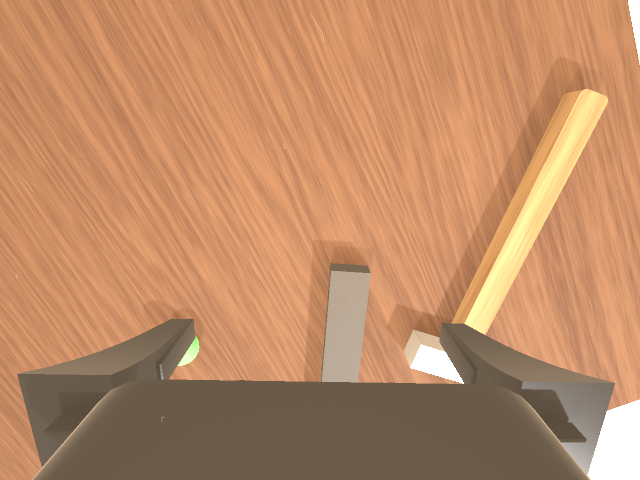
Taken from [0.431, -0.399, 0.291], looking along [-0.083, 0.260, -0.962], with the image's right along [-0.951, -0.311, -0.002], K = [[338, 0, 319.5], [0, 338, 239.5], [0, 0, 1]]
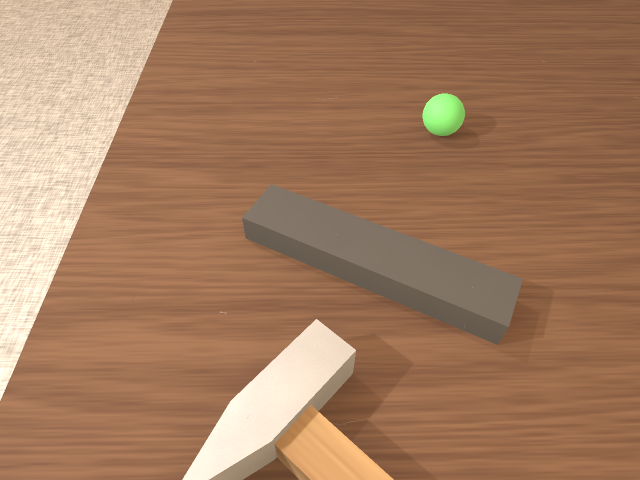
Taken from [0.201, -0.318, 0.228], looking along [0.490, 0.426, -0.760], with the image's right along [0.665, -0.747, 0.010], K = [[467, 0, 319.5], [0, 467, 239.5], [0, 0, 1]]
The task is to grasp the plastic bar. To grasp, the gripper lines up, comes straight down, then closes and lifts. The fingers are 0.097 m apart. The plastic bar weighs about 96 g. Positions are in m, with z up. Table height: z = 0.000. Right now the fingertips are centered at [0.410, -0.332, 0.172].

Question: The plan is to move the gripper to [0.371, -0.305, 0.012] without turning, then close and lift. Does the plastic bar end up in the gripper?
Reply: Yes.

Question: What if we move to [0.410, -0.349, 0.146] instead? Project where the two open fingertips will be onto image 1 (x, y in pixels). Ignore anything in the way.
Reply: [223, 266] and [435, 269]

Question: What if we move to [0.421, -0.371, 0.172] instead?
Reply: [188, 226] and [456, 231]

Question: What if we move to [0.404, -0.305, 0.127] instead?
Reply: [225, 329] and [402, 332]
